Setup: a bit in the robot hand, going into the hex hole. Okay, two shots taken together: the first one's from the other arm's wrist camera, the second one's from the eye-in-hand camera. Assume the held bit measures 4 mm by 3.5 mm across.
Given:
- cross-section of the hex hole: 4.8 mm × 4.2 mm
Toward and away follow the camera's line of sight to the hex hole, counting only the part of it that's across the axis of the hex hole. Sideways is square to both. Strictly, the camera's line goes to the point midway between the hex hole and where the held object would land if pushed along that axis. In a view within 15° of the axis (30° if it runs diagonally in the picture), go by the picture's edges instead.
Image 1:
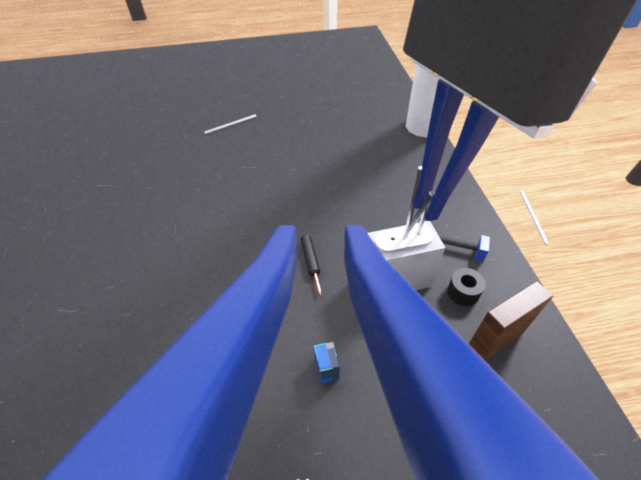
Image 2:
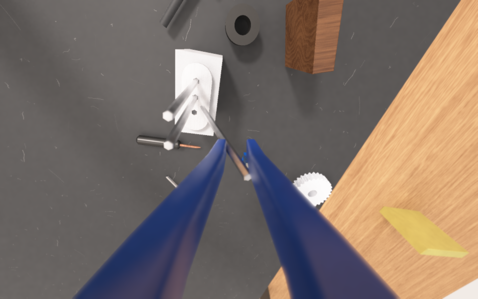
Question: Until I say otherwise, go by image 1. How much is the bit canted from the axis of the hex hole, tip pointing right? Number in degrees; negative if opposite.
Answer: -8

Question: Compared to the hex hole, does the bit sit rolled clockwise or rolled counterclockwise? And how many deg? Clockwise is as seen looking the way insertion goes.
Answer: Unclear from this view: probably between 28 deg clockwise and 22 deg counterclockwise. I'd look again from closer, or from another side.

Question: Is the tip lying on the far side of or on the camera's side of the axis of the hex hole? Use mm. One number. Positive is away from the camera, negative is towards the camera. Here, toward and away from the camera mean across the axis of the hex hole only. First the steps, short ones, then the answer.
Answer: Image 1: tip at (403, 238), hex hole at (392, 238)
Image 2: tip at (202, 107), hex hole at (194, 112)
Let g be the gap along the axis, d the offset away from image 1's camera, and s the offset to the right in image 1
s ≈ 8.8 mm
In image 1 it looks 1.8 mm out along the axis: 0.66 g + 0.76 d - 0.01 s = 1.8
In image 2 it looks 3.7 mm across the axis (right is positive): -0.98 d + 0.18 s = 3.7
Solving: g = 5.3 mm, d = -2.2 mm
Answer: -2.2

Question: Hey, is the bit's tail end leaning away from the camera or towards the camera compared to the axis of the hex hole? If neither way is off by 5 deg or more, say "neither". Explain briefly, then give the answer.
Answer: Tip at (403, 238)
50 mm back along its center line: (419, 213)
If it were straight, that would be at (412, 195)
The difference has a component of 13.7 px towards the camera
At about 0.94 px/mm, that's 13.7 / 0.94 = 14.6 mm
Its tail end leans asin(14.6 / 50) = 17° that way, so its tip points away from the camera
Answer: Towards
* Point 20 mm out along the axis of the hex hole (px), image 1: (395, 223)
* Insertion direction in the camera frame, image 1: [0.03, 0.64, 0.77]
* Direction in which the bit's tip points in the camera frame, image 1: [-0.03, 0.37, 0.93]
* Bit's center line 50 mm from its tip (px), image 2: (223, 139)
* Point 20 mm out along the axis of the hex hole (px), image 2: (190, 121)
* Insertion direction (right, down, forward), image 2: [-0.07, -0.49, 0.87]
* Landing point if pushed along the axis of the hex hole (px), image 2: (202, 105)
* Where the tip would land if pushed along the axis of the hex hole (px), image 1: (402, 242)

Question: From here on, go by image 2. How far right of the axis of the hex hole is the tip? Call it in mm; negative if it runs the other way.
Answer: 4.0

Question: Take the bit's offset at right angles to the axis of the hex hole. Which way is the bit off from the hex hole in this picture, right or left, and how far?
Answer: Right, 4.0 mm
